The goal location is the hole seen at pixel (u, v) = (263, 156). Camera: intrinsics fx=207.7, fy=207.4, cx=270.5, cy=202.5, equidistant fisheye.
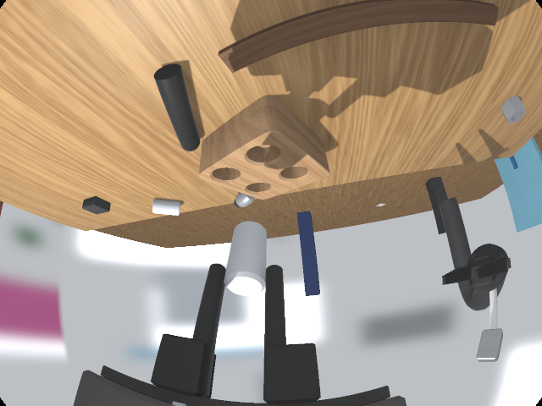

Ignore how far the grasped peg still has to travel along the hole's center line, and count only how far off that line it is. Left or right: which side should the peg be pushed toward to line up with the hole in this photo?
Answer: right
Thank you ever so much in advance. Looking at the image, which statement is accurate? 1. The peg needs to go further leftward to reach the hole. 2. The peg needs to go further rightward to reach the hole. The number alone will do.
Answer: 2
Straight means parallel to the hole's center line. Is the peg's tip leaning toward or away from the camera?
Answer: It's leaning away from the camera.
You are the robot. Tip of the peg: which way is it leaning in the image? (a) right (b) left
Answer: a
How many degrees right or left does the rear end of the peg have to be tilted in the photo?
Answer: 5° right.
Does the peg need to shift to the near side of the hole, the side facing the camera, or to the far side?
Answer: near
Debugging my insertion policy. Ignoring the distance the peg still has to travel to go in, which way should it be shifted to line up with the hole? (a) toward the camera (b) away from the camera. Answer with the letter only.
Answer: a
